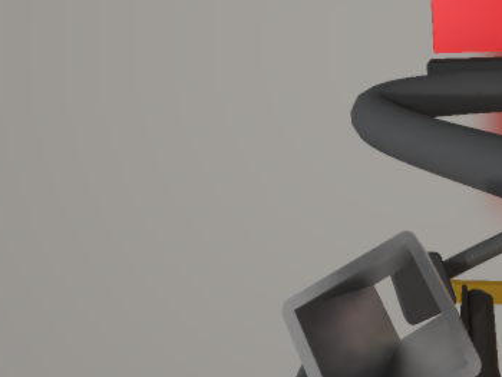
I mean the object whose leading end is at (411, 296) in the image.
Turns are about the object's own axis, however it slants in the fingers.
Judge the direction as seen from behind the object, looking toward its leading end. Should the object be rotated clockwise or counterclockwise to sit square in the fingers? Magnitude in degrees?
31° clockwise
